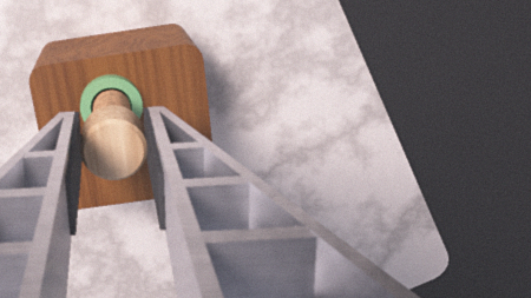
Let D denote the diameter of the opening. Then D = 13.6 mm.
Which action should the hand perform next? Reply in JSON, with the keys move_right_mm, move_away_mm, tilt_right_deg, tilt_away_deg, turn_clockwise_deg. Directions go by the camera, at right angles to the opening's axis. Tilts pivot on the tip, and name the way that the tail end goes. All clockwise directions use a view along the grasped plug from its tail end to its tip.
{"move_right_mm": -0.1, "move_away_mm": 0.0, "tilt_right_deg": 0, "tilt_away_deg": 0, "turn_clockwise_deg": 0}
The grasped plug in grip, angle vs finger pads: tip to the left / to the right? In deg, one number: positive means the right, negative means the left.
0
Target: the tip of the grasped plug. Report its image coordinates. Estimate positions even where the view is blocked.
(111, 107)
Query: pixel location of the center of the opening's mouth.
(111, 107)
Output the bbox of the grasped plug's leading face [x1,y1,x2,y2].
[93, 90, 129, 124]
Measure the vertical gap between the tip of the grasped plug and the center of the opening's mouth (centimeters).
0.02
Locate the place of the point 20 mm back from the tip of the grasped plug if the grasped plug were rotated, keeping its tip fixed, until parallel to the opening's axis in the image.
(112, 134)
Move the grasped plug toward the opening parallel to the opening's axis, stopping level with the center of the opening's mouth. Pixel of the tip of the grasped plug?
(111, 107)
